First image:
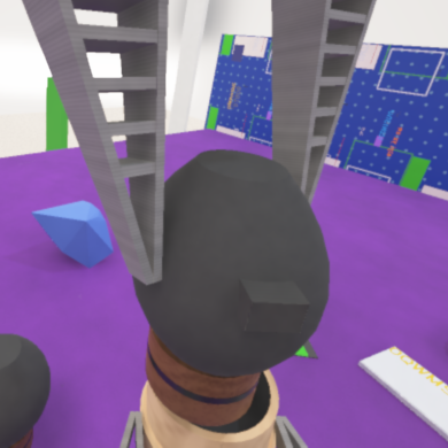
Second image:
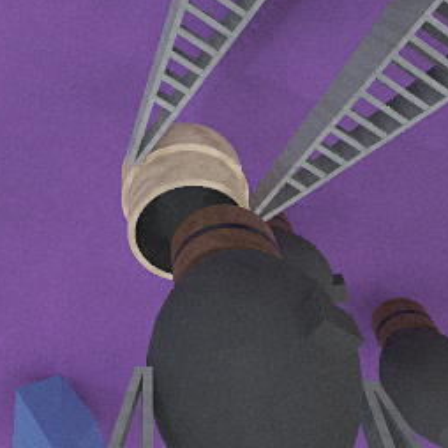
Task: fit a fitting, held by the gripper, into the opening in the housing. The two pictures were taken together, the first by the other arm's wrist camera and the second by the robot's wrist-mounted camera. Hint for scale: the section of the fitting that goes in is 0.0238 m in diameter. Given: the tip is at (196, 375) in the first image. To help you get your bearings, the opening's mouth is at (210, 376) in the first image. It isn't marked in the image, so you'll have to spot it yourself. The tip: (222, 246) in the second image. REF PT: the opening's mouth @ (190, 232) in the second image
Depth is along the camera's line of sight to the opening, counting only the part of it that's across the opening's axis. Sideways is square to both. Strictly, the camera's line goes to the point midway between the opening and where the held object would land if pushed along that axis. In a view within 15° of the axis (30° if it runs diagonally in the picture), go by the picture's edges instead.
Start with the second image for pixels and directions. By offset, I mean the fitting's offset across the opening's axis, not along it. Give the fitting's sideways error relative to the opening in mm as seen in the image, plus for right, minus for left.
+6.5 mm
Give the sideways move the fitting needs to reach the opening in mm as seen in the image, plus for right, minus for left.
-6.5 mm
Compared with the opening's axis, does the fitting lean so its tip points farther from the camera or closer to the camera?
Farther
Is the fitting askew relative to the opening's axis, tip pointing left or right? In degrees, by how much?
Right, 1°
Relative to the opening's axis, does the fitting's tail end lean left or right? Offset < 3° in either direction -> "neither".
neither
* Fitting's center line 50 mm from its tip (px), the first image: (239, 167)
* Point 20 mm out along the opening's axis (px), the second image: (203, 300)
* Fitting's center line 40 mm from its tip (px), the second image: (259, 419)
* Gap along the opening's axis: 5.6 mm
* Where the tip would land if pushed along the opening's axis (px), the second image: (218, 229)
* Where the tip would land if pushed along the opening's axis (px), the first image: (194, 392)
